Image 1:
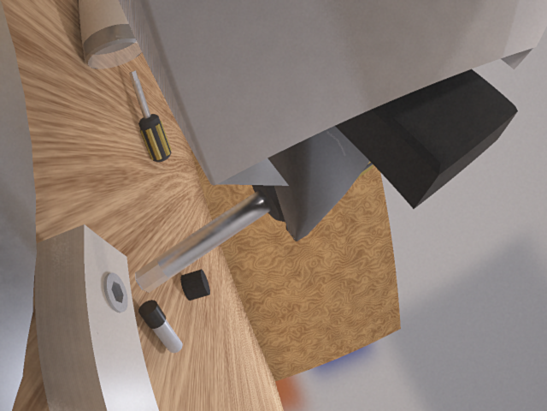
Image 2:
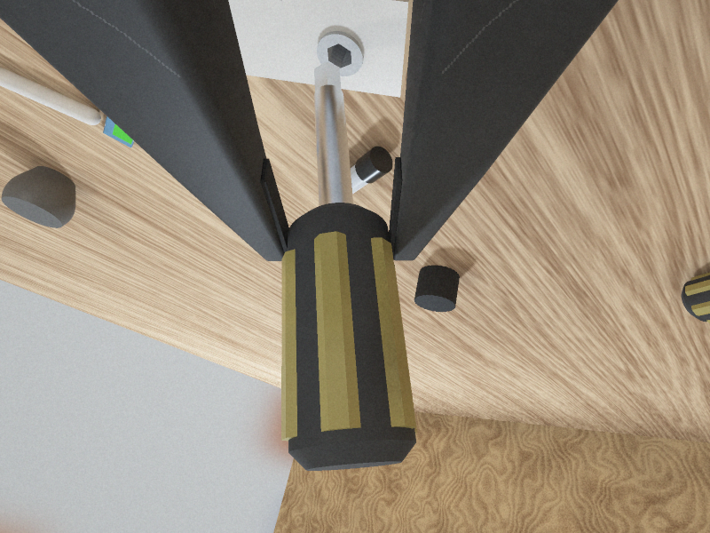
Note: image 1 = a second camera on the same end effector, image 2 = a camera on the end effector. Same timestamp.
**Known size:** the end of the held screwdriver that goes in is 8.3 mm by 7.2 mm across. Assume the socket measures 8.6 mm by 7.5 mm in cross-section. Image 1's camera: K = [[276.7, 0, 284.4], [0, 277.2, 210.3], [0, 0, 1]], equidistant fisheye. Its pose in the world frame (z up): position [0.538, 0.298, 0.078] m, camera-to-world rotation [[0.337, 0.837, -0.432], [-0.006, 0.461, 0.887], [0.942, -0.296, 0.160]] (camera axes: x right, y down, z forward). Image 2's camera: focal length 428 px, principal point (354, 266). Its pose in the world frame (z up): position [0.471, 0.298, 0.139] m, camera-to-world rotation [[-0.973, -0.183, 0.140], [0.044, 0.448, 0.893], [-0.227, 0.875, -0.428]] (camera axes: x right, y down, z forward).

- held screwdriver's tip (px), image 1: (140, 283)
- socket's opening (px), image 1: (117, 292)
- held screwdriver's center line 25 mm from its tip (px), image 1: (199, 243)
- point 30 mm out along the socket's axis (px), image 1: (191, 270)
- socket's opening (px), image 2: (339, 56)
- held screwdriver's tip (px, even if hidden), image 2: (327, 73)
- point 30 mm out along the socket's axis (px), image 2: (313, 127)
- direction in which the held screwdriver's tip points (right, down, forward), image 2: [-0.08, -0.88, 0.46]
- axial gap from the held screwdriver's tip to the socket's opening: 0.012 m
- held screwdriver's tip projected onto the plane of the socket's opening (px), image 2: (337, 46)
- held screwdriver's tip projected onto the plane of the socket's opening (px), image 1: (113, 291)
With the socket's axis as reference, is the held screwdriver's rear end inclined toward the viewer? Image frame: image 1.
no
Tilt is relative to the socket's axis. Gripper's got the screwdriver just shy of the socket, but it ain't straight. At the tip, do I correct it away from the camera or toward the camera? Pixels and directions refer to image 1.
Away
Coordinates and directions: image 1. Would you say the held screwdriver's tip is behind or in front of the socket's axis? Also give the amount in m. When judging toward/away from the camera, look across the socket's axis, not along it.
in front, 0.003 m
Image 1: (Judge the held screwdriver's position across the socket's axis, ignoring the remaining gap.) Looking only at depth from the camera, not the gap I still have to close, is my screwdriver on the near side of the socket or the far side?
It's on the near side.
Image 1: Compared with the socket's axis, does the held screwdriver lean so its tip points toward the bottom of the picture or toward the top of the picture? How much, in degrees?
down, 17°
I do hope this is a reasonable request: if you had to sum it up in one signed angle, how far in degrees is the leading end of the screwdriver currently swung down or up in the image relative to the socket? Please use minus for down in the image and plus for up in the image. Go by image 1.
-17°
